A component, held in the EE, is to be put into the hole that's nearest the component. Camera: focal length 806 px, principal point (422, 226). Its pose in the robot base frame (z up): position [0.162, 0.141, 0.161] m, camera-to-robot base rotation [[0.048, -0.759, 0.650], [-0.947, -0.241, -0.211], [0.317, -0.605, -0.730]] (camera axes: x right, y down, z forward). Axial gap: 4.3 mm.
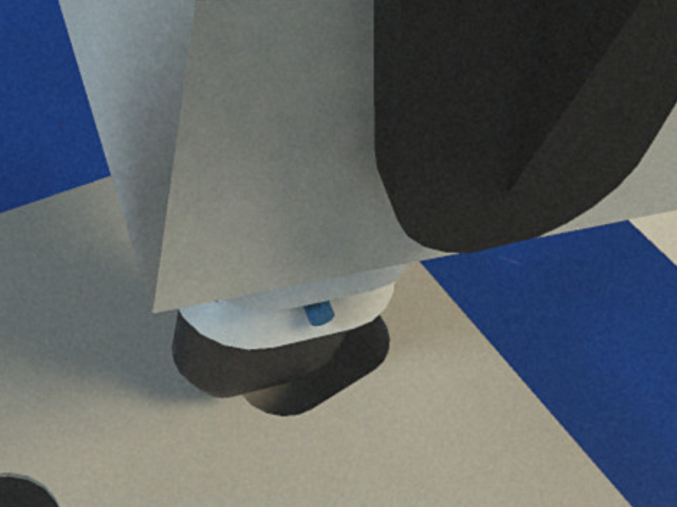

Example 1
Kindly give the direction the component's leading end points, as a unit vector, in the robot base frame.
[0.00, 0.00, -1.00]
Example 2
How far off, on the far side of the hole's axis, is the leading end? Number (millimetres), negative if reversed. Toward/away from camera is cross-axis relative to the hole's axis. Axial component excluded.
-9
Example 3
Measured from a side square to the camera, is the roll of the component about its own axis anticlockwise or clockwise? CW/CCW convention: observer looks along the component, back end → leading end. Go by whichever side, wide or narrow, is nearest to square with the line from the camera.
Anticlockwise
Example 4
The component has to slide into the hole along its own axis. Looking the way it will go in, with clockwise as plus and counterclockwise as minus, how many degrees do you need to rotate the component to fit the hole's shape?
-16°
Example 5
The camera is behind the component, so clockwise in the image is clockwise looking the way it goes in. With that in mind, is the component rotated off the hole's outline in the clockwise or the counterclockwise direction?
It's rotated off in the clockwise direction.
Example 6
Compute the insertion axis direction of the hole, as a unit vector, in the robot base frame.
[0.00, 0.00, -1.00]
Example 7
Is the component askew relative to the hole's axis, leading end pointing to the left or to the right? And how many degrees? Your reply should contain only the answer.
0 deg
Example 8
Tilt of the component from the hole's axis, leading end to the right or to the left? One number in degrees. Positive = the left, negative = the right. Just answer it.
0
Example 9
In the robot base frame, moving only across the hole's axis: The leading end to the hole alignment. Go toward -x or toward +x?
+x
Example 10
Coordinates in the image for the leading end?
(253, 361)
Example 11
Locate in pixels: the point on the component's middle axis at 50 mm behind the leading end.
(316, 175)
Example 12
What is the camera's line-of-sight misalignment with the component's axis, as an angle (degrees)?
30 deg
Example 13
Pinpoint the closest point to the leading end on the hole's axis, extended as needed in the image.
(319, 340)
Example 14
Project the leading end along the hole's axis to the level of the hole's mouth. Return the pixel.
(249, 373)
